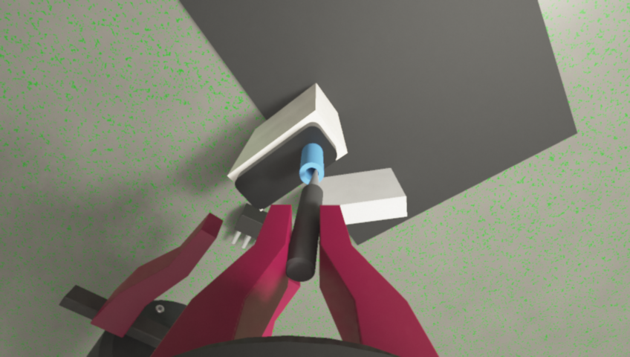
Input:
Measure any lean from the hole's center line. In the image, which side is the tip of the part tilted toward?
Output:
Right

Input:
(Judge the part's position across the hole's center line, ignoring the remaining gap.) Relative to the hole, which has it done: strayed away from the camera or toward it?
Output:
toward

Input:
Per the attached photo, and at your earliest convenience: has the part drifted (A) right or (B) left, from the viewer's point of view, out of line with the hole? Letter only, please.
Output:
A
